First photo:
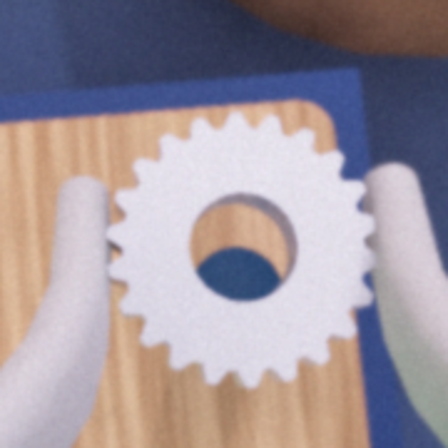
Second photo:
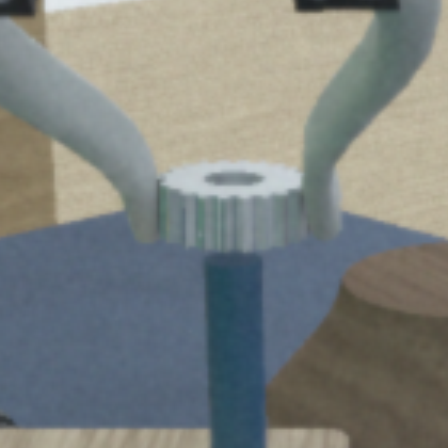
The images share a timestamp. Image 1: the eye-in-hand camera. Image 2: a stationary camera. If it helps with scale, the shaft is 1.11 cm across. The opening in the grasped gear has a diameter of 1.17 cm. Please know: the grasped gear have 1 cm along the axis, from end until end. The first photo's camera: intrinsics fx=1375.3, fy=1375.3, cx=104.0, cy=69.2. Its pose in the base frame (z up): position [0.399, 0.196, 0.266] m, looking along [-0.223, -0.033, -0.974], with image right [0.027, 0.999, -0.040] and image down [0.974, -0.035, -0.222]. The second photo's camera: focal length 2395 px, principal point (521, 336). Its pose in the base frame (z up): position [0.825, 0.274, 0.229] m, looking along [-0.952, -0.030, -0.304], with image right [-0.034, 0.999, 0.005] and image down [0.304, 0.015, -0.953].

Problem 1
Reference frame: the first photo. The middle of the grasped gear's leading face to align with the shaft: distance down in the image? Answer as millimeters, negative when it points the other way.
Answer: 4
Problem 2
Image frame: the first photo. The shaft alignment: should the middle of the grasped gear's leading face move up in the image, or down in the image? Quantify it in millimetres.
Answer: Down, 4 mm
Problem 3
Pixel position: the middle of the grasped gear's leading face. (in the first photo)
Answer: (235, 255)
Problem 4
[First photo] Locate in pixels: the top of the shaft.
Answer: (236, 294)
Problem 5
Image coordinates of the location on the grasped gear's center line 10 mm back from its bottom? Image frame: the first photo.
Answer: (243, 247)
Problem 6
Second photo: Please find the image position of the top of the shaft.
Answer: (232, 258)
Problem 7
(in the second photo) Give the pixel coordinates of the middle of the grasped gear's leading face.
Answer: (234, 231)
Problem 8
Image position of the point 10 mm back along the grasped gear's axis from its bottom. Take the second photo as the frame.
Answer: (234, 180)
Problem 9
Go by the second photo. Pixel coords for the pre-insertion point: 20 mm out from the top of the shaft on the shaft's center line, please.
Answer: (229, 156)
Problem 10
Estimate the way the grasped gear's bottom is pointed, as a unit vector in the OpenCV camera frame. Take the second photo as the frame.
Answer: [-0.03, 0.95, 0.30]
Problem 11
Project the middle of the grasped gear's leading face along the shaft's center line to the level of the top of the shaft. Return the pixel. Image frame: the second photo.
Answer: (235, 253)
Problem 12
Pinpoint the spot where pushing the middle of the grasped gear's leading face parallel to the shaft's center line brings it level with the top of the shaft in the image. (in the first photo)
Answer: (233, 259)
